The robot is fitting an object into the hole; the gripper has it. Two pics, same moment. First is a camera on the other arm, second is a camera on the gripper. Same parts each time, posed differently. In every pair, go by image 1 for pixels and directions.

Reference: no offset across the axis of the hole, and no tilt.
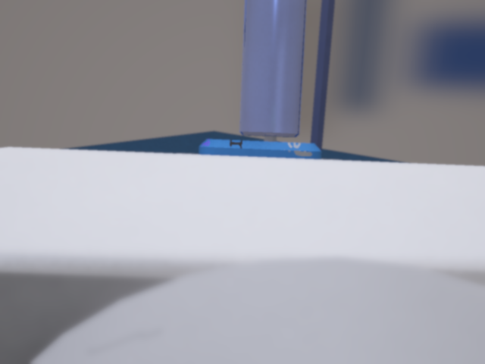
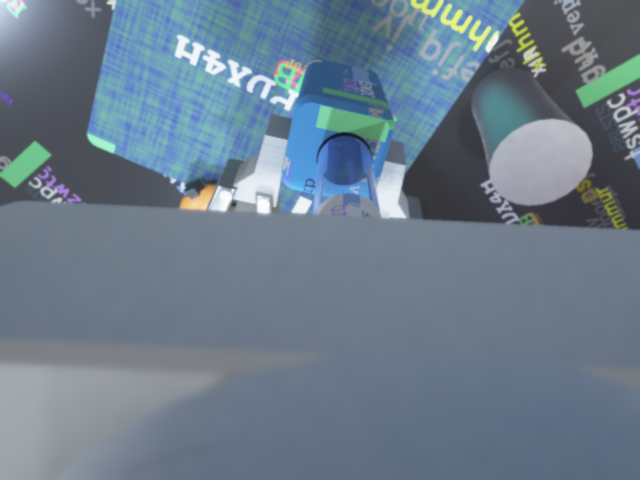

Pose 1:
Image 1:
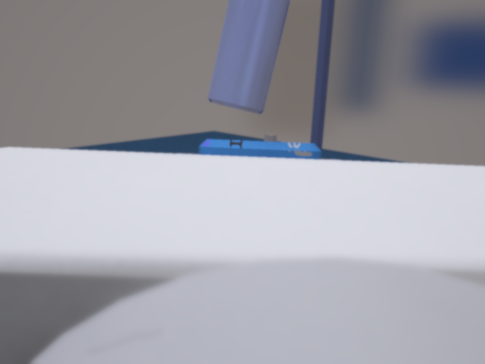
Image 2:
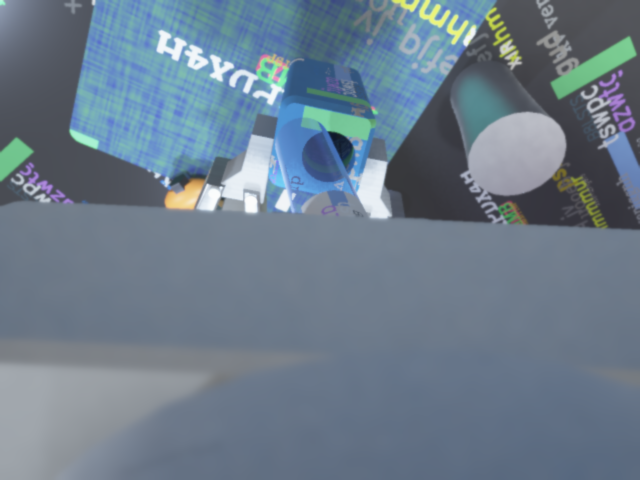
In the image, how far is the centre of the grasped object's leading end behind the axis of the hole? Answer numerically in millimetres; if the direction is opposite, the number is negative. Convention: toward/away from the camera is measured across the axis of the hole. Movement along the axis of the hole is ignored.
7.0
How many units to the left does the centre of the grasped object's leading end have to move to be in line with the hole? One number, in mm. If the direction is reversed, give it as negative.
-11.6
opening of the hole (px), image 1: (268, 141)
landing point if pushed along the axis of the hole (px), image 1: (233, 140)

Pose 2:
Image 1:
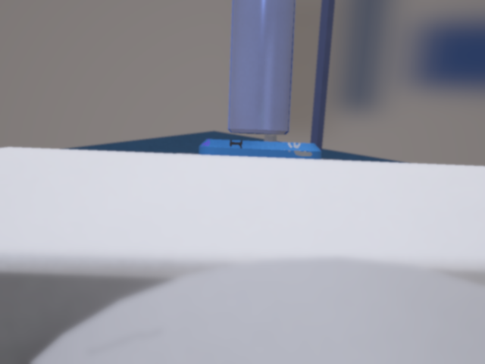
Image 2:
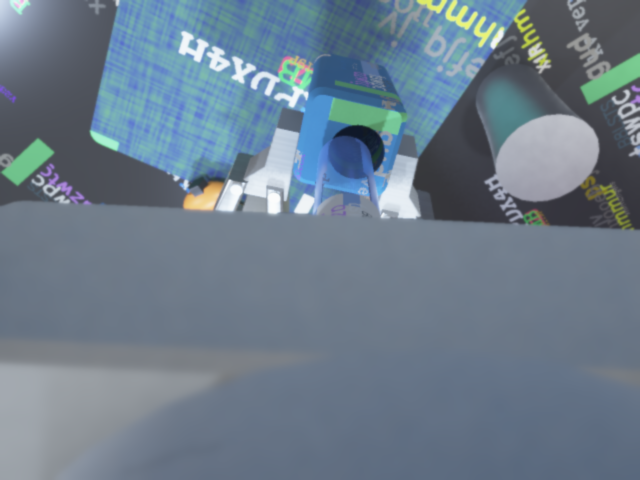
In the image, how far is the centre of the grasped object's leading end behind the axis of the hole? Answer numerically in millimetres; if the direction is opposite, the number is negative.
-3.6
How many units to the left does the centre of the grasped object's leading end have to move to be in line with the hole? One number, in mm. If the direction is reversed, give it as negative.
-3.5
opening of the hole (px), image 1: (268, 141)
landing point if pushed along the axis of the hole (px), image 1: (258, 141)

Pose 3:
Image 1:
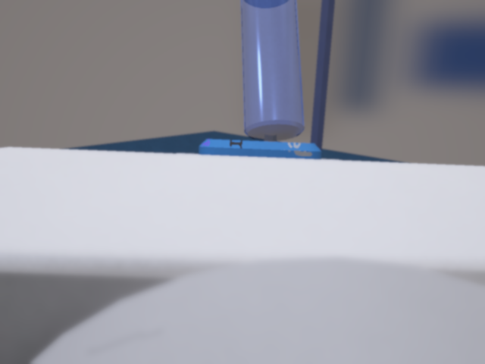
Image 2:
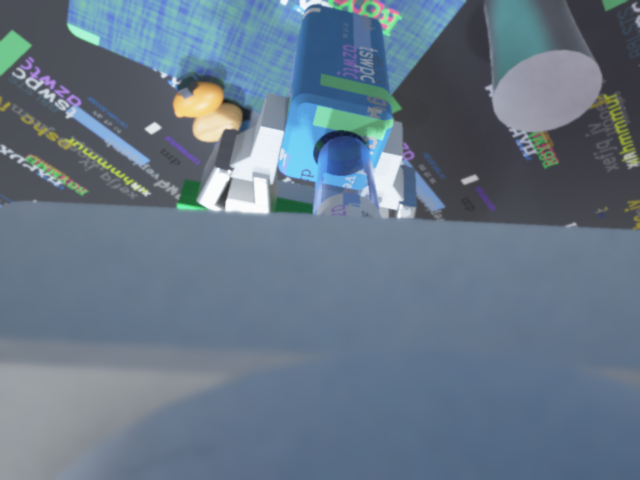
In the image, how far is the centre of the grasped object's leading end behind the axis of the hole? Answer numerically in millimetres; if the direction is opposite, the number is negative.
-0.7
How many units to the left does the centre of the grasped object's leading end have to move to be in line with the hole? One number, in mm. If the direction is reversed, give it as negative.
1.6
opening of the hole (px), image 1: (268, 141)
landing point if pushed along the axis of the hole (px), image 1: (273, 141)
